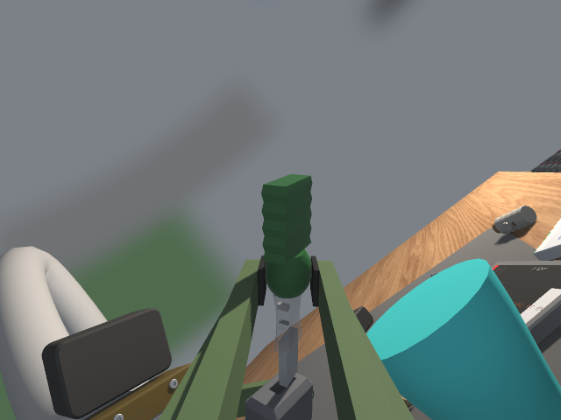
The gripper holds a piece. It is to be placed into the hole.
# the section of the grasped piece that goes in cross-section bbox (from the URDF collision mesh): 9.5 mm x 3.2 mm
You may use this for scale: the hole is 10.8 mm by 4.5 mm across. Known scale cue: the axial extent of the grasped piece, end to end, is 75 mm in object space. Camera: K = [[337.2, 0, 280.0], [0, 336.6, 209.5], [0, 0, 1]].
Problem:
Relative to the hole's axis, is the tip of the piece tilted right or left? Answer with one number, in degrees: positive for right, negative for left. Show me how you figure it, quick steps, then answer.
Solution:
Tip at (288, 377)
50 mm back along its center line: (288, 255)
If it were straight, that would be at (290, 249)
The difference has a component of 1.5 px left
At about 2.94 px/mm, that's 1.5 / 2.94 = 0.5 mm
Its back end leans asin(0.5 / 50) = 1° that way, so its tip points right
So: 1
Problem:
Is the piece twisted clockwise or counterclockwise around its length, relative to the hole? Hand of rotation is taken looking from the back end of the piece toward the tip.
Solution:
Counterclockwise
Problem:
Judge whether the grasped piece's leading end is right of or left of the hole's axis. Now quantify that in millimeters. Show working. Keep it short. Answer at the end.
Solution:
Tip at (288, 377), hole at (282, 383)
Gap along the axis ≈ 2.0 mm
Pushed straight in, it lands at (288, 382)
Its miss has a component of 5.7 px right
Scale that way ≈ 2.67 px/mm
Offset = 5.7 / 2.67 = 2.1 mm
So: Right, 2.1 mm
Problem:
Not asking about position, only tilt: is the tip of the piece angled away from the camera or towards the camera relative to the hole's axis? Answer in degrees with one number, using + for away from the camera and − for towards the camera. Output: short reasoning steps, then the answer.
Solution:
Tip at (288, 377)
50 mm back along its center line: (288, 255)
If it were straight, that would be at (290, 249)
The difference has a component of 4.5 px towards the camera
At about 0.91 px/mm, that's 4.5 / 0.91 = 4.9 mm
Its back end leans asin(4.9 / 50) = 6° that way, so its tip points away from the camera
So: 6
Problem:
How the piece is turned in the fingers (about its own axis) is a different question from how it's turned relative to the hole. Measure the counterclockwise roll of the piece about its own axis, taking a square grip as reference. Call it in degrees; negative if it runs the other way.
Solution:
-26
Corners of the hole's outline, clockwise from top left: (269, 389), (286, 373), (296, 378), (278, 394)
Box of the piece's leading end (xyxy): [279, 368, 297, 387]
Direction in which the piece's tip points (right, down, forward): [0.01, 0.96, 0.28]
